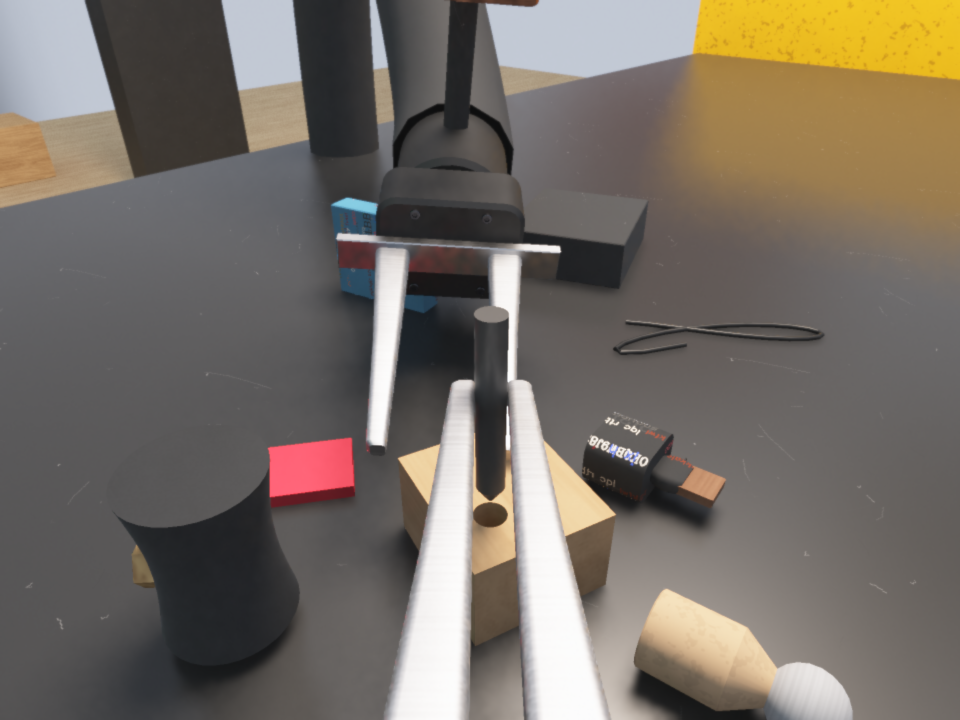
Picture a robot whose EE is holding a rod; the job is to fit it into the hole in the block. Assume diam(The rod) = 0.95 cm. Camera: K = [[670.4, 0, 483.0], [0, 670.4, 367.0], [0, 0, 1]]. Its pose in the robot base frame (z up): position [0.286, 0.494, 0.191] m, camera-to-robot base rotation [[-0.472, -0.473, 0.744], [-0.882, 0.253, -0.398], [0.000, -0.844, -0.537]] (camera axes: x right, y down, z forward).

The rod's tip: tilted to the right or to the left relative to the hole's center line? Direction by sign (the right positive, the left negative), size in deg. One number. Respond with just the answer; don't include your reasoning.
0

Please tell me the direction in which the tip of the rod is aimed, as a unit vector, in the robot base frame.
[0.00, 0.00, -1.00]

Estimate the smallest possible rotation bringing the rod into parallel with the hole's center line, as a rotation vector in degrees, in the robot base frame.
[0, 0, 0]

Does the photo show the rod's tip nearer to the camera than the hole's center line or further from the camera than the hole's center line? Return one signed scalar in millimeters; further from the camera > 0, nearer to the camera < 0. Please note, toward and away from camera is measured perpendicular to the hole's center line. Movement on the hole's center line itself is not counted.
0

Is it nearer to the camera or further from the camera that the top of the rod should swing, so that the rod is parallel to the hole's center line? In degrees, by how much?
0°

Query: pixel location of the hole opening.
(490, 514)

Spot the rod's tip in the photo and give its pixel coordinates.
(490, 498)

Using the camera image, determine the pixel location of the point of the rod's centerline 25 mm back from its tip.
(490, 436)

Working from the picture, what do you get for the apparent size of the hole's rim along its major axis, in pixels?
35

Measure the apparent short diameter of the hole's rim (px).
25

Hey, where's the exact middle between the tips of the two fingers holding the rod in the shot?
(491, 387)

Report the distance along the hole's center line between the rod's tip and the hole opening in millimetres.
7 mm

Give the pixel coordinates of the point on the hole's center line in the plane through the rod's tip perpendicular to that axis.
(490, 499)

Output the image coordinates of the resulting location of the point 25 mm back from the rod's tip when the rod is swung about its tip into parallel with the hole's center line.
(490, 436)
